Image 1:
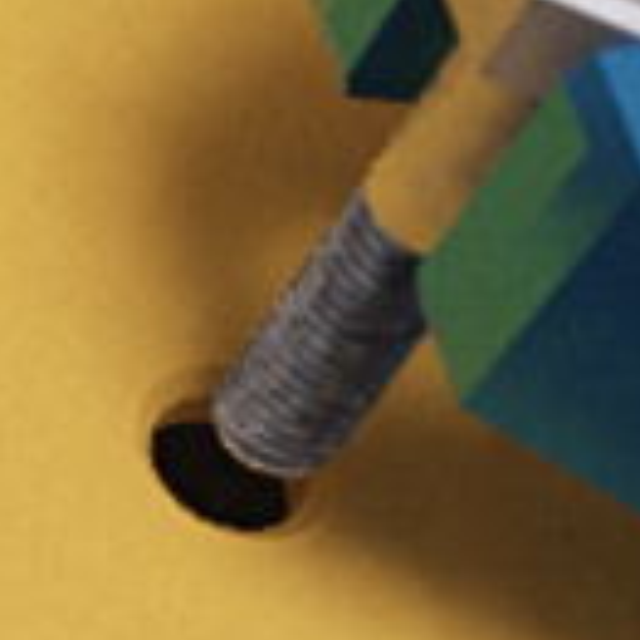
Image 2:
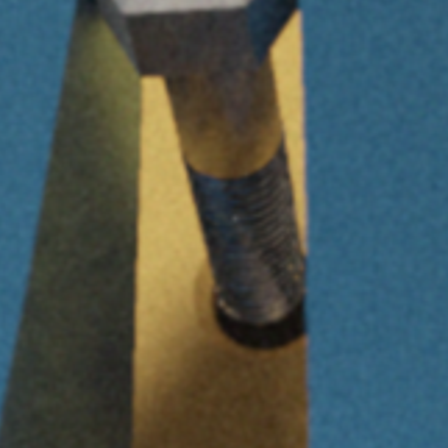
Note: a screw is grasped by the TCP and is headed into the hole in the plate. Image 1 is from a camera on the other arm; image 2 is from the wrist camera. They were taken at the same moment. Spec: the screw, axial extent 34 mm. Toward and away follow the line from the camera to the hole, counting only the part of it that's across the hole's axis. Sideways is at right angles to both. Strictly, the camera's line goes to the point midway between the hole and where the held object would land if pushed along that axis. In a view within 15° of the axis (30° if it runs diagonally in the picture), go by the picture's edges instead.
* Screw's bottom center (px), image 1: (272, 425)
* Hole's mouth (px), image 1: (237, 450)
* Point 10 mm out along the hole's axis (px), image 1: (325, 329)
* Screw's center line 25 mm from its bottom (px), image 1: (524, 82)
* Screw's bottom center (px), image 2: (261, 281)
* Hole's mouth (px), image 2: (266, 288)
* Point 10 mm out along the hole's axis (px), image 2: (249, 208)
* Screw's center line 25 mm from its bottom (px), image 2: (212, 43)
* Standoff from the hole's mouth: 2.3 mm
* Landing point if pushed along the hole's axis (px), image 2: (265, 298)
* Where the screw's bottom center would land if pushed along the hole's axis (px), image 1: (252, 451)
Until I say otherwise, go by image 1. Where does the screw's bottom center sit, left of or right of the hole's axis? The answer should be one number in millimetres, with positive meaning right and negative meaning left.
+0.6
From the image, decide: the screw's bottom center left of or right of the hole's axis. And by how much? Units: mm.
Right, 0.6 mm
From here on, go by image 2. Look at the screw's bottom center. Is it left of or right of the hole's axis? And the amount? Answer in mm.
Left, 0.2 mm
